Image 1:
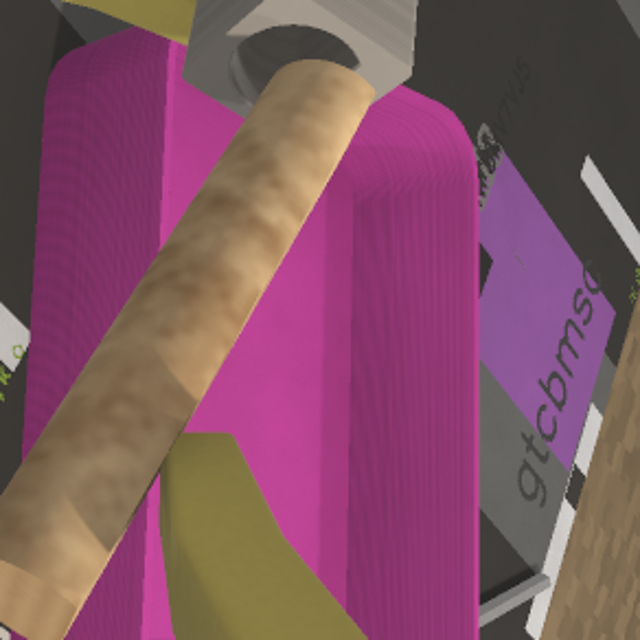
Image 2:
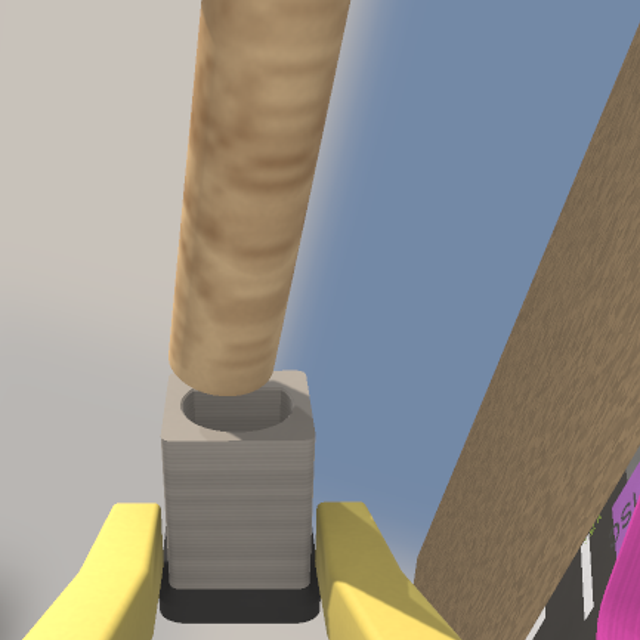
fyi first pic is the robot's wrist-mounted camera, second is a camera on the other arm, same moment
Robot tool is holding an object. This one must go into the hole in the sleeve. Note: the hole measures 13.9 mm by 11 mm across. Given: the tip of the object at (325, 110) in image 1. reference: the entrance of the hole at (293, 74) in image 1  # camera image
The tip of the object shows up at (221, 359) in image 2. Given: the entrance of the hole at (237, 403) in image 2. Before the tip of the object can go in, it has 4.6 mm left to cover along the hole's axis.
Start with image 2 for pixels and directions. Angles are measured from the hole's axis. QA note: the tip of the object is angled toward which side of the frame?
Left

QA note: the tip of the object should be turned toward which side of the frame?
Right

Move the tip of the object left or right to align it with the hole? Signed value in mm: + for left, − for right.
-2

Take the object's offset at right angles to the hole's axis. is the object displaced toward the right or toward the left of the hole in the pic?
toward the left

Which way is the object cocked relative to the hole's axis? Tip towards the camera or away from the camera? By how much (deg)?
away, 15.9°

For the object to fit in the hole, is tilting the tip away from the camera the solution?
No

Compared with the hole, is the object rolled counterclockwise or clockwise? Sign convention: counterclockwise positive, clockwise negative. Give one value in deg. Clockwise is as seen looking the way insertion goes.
24.1

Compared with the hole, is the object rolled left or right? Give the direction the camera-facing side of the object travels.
right

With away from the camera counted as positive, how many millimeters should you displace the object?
-3 mm

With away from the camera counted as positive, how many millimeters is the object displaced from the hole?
3 mm
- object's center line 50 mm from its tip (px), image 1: (110, 466)
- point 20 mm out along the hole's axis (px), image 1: (274, 215)
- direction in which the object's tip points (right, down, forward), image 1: [0.51, -0.70, 0.49]
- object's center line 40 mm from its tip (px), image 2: (269, 42)
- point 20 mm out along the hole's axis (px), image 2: (235, 249)
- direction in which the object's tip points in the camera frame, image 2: [-0.09, 0.69, 0.71]
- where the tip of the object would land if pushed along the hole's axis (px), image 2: (222, 391)
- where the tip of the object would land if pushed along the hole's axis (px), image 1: (329, 79)
